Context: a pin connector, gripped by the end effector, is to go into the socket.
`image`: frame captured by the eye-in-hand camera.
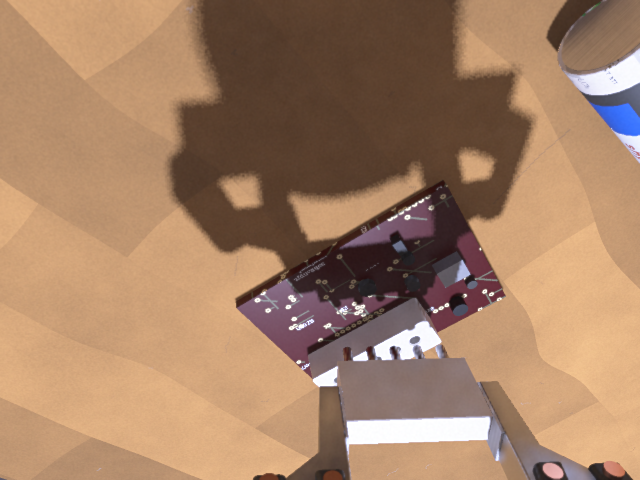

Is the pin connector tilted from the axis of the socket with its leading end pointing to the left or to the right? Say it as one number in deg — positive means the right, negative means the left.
3

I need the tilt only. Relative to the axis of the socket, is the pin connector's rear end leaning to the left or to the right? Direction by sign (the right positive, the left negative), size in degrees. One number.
-3

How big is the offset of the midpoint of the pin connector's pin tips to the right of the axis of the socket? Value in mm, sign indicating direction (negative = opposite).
7.0

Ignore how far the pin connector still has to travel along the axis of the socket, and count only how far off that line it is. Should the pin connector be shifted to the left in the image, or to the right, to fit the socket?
It should be shifted to the left.

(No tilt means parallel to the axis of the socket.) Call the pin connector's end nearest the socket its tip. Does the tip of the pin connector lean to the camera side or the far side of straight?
It leans to the far side, by 12°.

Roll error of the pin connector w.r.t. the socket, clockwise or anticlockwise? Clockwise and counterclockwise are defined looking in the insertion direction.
clockwise

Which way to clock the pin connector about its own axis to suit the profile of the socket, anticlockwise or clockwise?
anticlockwise

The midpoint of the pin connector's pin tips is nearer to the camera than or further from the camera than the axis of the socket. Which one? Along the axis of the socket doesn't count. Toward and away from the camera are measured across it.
nearer

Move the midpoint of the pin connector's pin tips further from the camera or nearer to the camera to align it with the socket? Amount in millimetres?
further, 11.2 mm

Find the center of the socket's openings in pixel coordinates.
(376, 361)

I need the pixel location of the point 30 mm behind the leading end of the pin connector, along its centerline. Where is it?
(413, 414)

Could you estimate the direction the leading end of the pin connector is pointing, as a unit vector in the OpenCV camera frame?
[-0.04, -0.43, 0.90]

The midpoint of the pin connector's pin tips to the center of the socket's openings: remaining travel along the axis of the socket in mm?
6.2 mm

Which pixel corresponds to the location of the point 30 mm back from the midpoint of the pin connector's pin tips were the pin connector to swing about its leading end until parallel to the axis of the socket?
(422, 425)

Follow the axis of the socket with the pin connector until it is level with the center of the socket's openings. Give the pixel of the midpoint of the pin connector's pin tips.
(388, 335)
